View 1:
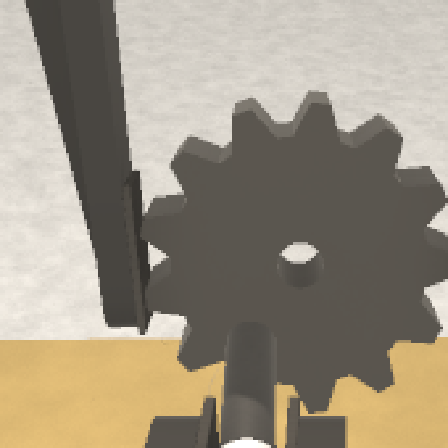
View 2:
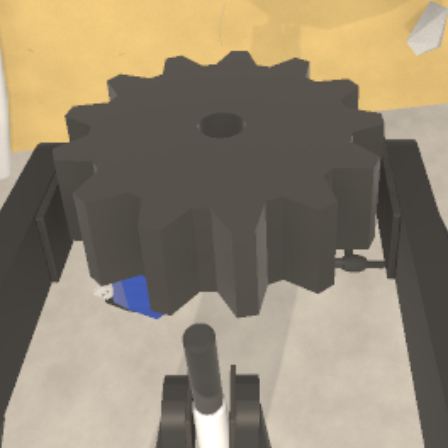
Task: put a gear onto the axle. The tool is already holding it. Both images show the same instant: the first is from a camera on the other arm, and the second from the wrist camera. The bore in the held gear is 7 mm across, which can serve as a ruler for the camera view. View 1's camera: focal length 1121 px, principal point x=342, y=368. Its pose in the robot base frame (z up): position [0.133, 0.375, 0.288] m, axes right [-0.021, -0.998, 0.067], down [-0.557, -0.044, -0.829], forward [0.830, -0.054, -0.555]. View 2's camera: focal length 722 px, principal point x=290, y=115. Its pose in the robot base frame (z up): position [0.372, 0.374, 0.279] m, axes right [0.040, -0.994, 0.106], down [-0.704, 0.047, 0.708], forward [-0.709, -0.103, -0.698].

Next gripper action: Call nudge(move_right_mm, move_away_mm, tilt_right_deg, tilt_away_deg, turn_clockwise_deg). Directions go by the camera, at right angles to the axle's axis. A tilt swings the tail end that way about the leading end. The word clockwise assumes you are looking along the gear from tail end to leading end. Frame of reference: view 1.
nudge(-6.8, -5.1, 0, -11, 0)
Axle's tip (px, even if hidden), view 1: x=250, y=339
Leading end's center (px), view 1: x=300, y=265
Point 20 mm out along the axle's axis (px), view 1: x=253, y=267
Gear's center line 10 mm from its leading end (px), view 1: x=299, y=249
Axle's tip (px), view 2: x=198, y=335
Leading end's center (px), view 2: x=226, y=202
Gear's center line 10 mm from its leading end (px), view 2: x=223, y=150
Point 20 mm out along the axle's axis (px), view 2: x=188, y=271
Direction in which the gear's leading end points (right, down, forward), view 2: [0.01, 0.85, 0.53]
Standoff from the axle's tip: 30.8 mm
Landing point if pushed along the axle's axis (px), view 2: x=235, y=309
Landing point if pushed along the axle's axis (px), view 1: x=305, y=373
